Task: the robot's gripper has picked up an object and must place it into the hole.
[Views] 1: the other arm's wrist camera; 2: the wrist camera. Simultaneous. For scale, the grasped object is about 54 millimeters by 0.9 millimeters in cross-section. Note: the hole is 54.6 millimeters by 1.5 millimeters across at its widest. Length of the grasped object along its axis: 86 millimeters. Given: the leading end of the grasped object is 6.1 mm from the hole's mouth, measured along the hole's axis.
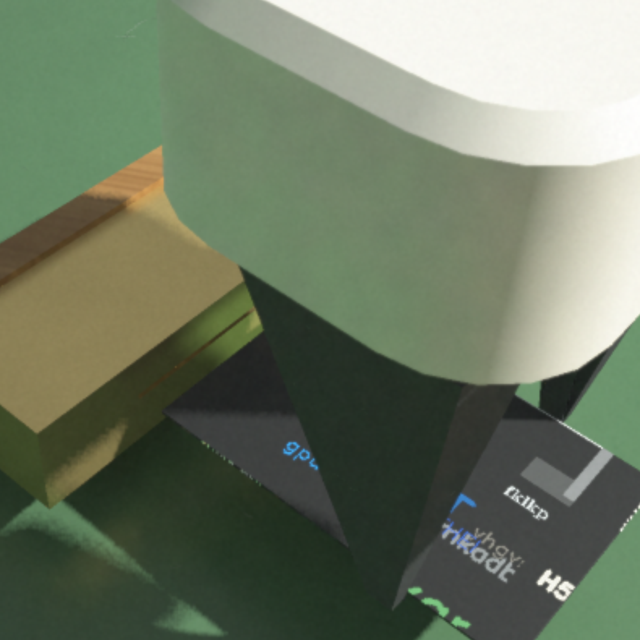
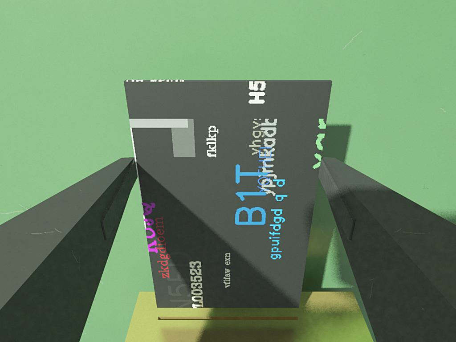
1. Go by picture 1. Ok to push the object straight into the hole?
Yes. It's lined up and straight, so push it straight in.
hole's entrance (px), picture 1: (229, 327)
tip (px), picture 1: (249, 341)
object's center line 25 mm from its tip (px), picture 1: (338, 401)
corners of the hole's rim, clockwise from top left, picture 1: (141, 392), (306, 266), (306, 270), (141, 397)
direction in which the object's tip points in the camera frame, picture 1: [-0.77, -0.49, 0.41]
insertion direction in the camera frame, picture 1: [-0.77, -0.49, 0.41]
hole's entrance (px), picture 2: (228, 318)
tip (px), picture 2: (227, 307)
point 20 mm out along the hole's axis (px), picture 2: (228, 281)
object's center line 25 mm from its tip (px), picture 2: (227, 257)
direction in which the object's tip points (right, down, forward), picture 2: [0.00, 0.88, 0.48]
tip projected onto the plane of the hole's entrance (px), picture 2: (227, 318)
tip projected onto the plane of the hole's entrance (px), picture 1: (229, 328)
